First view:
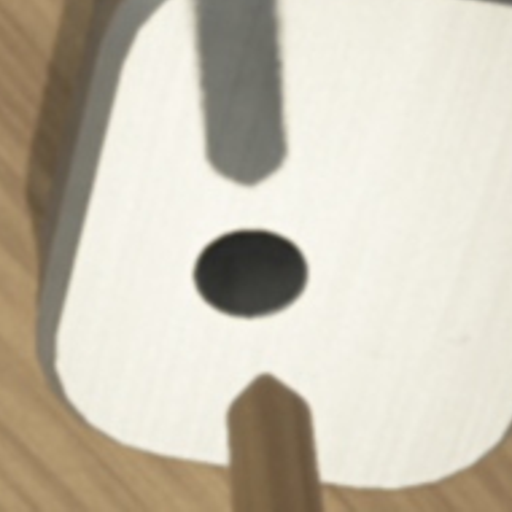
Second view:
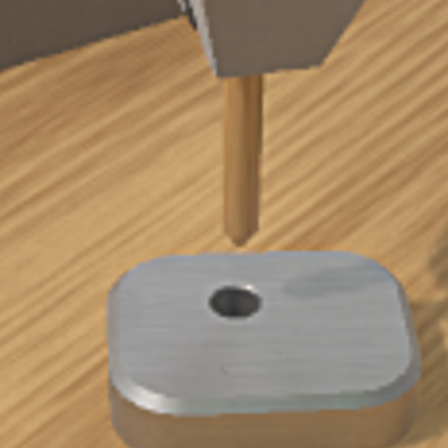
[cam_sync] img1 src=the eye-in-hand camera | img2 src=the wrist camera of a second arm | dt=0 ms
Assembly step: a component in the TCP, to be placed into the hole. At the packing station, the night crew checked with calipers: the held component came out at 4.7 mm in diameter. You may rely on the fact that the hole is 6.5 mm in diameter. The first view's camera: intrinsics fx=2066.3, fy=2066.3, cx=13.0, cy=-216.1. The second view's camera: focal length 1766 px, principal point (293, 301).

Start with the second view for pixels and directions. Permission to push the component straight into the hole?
Yes. It's lined up and straight, so guide it straight in.
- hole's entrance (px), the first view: (250, 274)
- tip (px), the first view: (265, 380)
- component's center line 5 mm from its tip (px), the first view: (271, 447)
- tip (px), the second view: (239, 244)
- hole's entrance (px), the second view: (235, 301)
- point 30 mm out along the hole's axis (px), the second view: (240, 99)
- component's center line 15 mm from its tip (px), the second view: (242, 142)
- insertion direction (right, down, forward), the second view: [-0.04, 0.78, 0.62]
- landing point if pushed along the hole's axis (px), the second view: (238, 302)
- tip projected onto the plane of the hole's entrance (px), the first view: (255, 270)
